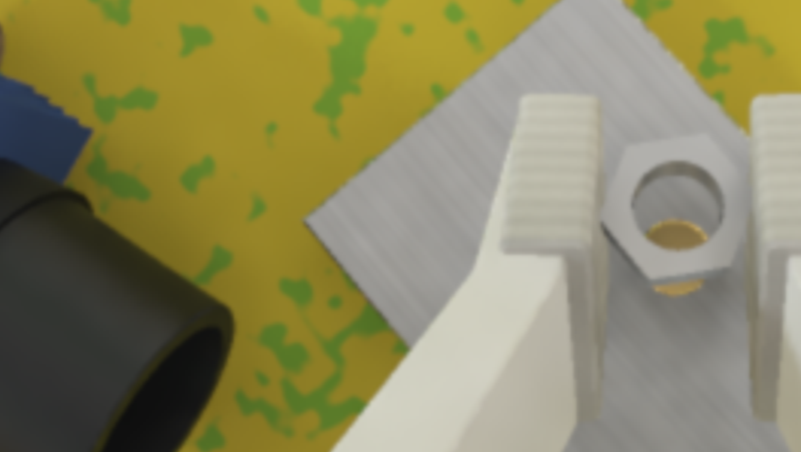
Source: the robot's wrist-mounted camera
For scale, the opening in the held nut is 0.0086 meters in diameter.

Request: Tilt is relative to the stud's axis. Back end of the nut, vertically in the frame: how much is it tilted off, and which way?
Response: 7°, up

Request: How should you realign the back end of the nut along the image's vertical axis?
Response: Tilt it down

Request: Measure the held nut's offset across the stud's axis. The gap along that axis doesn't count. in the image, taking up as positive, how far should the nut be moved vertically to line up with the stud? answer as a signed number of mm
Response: -4 mm

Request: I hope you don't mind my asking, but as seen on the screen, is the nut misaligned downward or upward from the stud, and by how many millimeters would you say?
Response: Upward, 4 mm

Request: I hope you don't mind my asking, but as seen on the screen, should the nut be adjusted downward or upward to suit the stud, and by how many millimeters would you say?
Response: Downward, 4 mm
